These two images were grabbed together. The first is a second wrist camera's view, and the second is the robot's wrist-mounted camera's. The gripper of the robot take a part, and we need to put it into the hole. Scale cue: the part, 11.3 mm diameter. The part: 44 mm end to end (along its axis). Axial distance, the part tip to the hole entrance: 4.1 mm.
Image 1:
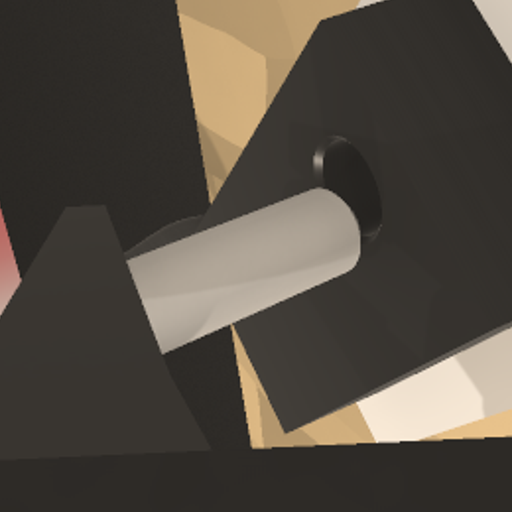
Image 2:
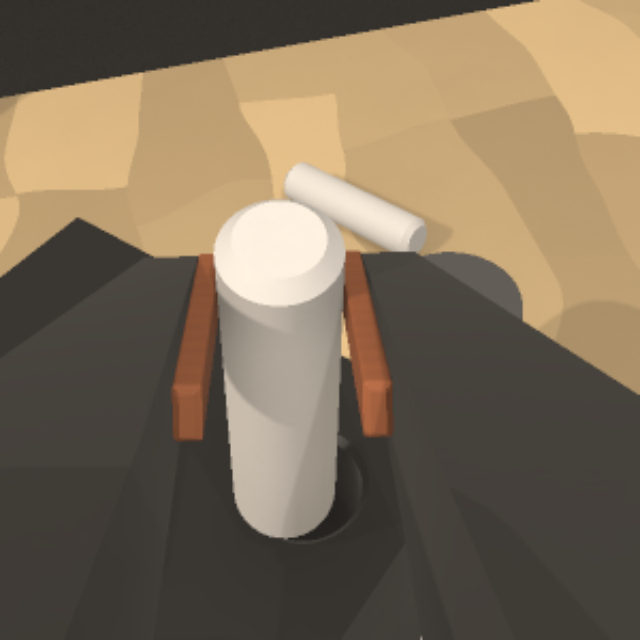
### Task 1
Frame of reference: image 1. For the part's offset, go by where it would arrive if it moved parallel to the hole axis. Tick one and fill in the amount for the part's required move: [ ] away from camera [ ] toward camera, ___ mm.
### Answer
Away from camera, 1.8 mm
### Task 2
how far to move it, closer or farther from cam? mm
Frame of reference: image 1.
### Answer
farther, 1.8 mm
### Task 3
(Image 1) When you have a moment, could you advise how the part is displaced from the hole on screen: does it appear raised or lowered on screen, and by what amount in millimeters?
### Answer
Lowered, 4.0 mm
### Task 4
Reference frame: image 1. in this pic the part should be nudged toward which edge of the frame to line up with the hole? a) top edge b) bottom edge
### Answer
a
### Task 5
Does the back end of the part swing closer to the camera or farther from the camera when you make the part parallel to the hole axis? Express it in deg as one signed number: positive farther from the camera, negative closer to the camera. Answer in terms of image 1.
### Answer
+11
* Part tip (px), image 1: (336, 227)
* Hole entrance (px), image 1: (346, 190)
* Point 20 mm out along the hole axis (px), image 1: (210, 241)
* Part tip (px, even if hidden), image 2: (284, 492)
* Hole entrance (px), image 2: (305, 482)
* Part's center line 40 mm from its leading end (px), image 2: (279, 269)
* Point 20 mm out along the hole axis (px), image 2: (285, 364)
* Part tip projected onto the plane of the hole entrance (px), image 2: (288, 515)
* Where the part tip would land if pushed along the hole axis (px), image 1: (364, 216)
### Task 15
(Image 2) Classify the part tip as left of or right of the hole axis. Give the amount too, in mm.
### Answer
Left, 2.5 mm
